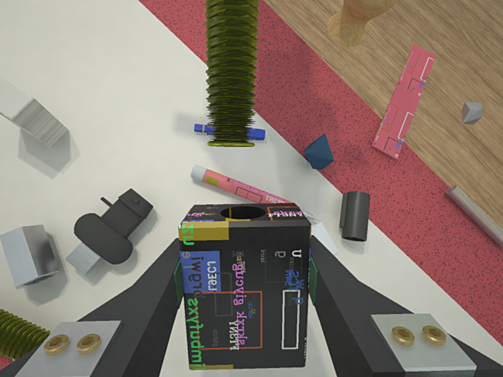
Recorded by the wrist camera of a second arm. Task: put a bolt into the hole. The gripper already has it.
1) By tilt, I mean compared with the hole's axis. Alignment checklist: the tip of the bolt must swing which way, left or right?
right
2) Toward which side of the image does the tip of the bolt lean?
Left
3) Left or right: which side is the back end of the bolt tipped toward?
Right
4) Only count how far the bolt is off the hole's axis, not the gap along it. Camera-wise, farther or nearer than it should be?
Nearer
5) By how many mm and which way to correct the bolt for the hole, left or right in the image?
4.5 mm right
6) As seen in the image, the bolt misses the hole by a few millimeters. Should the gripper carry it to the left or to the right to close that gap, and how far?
To the right, 4.5 mm
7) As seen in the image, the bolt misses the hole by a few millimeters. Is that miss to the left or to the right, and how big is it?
To the left, 4.5 mm
